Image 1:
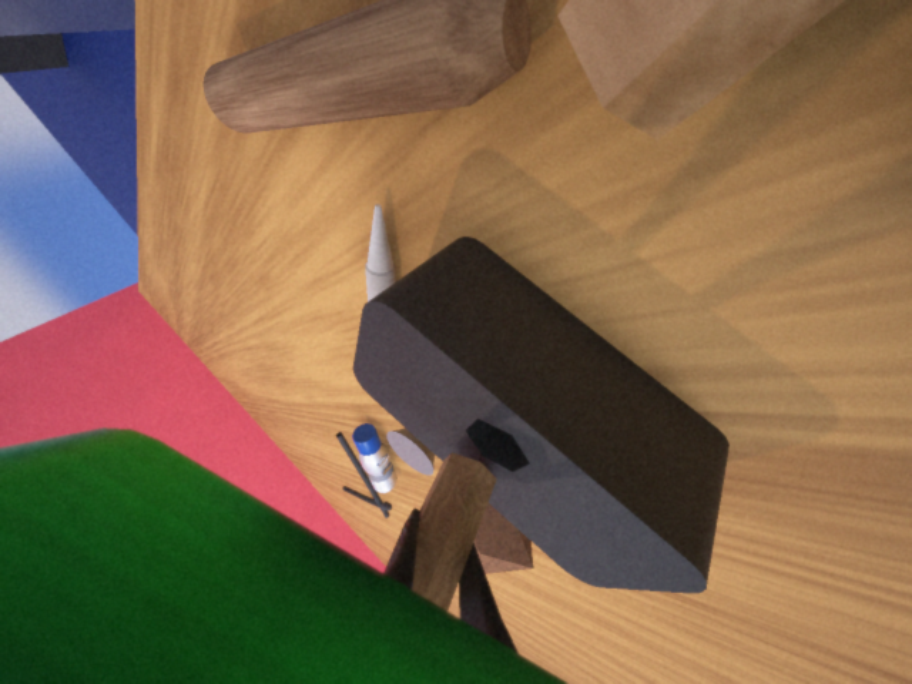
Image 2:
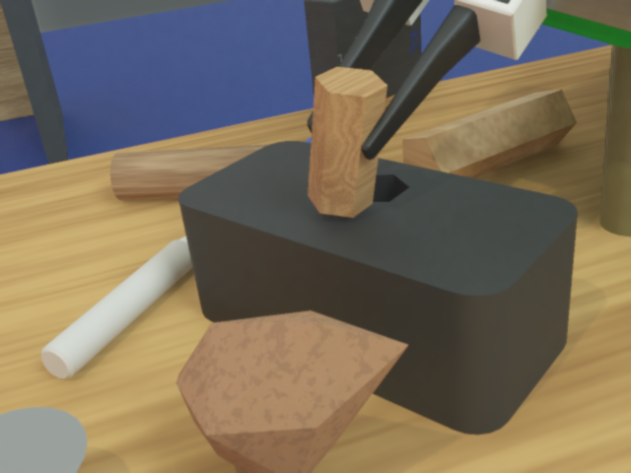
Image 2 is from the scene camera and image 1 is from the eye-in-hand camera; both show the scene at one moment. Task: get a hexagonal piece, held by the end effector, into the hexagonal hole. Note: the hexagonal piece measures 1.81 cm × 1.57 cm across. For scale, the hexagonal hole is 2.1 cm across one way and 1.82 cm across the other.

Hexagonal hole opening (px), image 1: (495, 446)
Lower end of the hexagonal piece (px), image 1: (469, 469)
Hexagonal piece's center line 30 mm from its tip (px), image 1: (425, 573)
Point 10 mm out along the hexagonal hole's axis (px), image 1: (476, 474)
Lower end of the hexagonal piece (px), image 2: (339, 199)
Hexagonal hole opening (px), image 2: (374, 188)
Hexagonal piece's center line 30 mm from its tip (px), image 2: (349, 101)
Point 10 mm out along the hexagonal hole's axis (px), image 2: (372, 156)
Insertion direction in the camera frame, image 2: [0.10, 0.87, 0.48]
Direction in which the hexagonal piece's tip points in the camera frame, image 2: [-0.06, 0.81, 0.59]
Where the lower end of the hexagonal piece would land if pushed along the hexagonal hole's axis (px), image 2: (340, 210)
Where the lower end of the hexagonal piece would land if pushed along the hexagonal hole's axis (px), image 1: (475, 460)

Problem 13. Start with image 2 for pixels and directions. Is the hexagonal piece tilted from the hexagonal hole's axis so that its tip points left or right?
Left

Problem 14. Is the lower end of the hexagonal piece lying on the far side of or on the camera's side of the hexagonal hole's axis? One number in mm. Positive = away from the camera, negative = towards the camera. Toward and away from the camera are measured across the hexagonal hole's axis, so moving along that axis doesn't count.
-13

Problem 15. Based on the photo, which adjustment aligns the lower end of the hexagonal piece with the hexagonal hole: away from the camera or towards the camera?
Away

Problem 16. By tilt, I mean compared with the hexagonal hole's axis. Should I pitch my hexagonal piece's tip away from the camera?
No.

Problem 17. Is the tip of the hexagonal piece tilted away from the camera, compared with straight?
Yes

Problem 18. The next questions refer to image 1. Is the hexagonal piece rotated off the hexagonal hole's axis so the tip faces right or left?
Left
